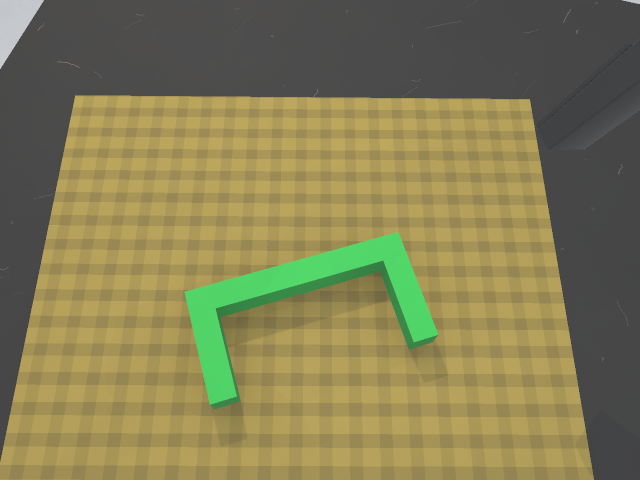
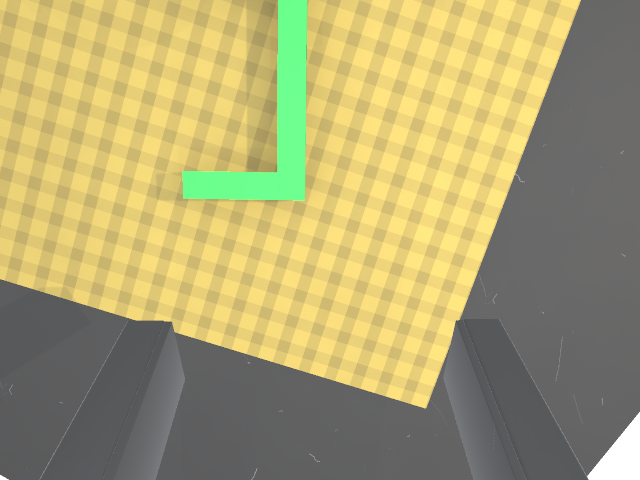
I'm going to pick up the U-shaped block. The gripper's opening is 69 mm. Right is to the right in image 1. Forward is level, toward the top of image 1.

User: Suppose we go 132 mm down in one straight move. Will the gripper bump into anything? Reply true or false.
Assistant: false
